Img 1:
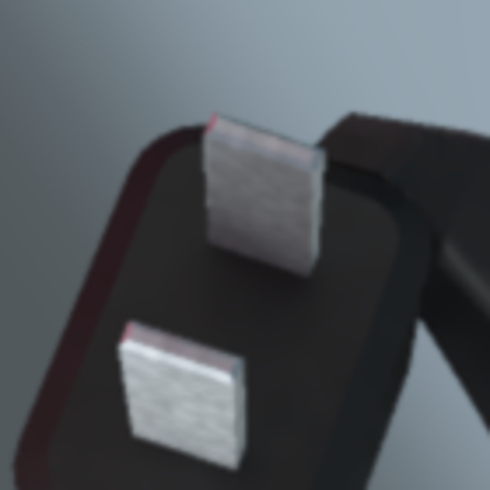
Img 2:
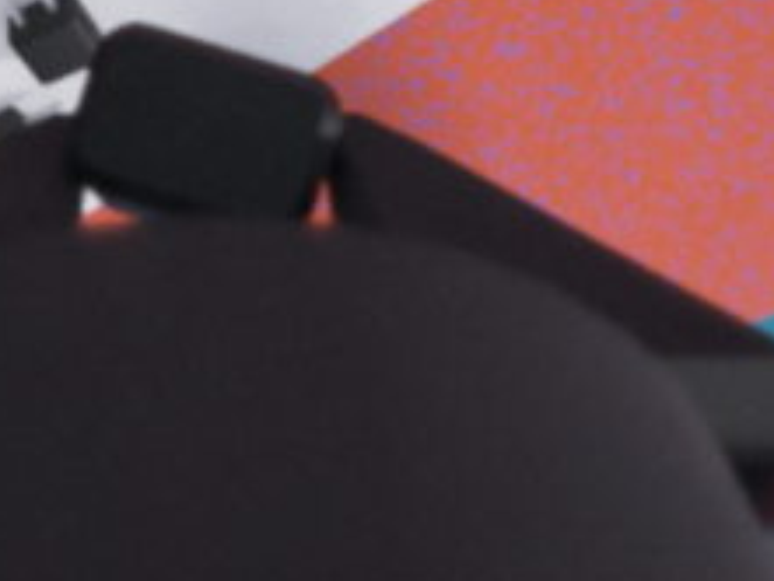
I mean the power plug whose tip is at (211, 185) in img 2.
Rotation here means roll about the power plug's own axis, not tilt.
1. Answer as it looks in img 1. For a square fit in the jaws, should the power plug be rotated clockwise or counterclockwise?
Clockwise

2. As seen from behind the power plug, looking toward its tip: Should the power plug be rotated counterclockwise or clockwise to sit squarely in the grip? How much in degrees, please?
18.1° counterclockwise

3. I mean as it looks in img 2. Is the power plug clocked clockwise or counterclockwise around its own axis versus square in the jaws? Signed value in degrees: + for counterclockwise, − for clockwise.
-18.1

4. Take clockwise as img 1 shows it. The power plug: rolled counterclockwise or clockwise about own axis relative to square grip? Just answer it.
Counterclockwise
